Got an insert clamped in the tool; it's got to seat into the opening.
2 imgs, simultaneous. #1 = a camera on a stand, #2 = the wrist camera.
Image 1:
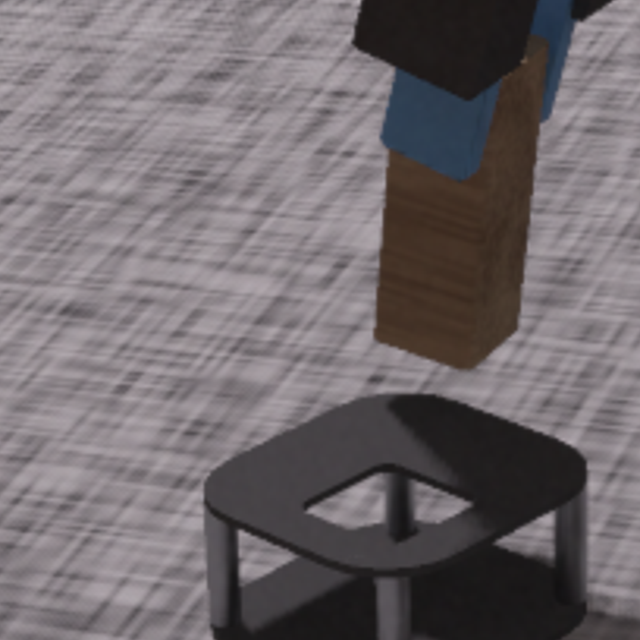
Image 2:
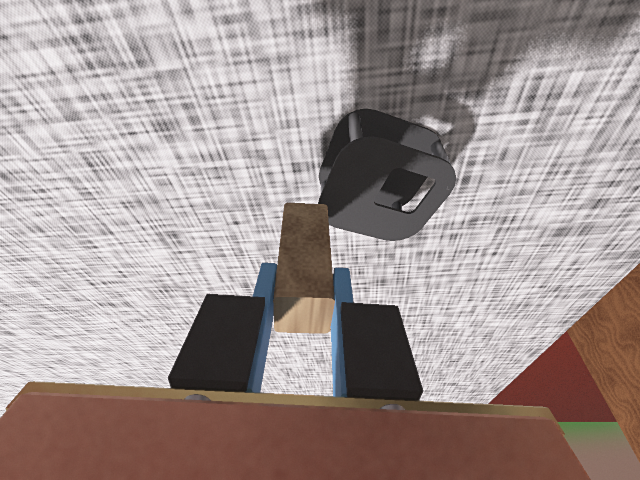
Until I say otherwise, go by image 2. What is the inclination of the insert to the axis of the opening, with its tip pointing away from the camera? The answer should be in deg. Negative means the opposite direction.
6.8
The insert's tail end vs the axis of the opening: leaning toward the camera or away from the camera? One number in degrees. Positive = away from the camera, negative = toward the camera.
-6.8
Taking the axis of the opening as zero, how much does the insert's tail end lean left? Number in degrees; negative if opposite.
-3.6
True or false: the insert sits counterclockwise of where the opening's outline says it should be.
True.
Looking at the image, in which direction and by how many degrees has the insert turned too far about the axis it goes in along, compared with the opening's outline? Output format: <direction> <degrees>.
counterclockwise 13.8
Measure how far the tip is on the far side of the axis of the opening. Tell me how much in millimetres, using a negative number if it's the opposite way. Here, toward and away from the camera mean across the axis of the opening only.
2.9
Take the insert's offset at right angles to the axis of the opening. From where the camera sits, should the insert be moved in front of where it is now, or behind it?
in front
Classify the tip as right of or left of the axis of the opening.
Left
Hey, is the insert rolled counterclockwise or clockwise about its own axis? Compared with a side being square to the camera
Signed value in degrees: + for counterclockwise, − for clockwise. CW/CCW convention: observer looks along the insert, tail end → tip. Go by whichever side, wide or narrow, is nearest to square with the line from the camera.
-1.7
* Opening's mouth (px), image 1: [389, 502]
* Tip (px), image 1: [446, 332]
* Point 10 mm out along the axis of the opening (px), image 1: [387, 441]
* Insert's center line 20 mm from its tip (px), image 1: [456, 217]
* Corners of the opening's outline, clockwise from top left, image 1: [294, 506], [386, 460], [484, 499], [392, 547]
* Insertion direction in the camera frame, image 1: [0.05, 0.84, 0.53]
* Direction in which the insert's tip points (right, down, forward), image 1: [-0.04, 0.79, 0.61]
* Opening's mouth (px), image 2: [403, 192]
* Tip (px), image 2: [305, 221]
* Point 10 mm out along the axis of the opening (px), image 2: [408, 208]
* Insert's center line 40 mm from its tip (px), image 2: [303, 295]
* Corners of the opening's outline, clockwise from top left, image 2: [394, 166], [439, 180], [412, 215], [371, 204]
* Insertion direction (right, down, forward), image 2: [0.02, -0.75, 0.66]
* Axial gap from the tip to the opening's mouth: 8.3 mm
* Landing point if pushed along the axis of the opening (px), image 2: [306, 207]
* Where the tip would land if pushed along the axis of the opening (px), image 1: [446, 381]
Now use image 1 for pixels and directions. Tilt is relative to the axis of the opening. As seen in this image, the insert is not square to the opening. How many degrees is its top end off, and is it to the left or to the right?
5.5 degrees, to the right
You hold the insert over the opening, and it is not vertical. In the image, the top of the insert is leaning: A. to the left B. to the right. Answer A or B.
B
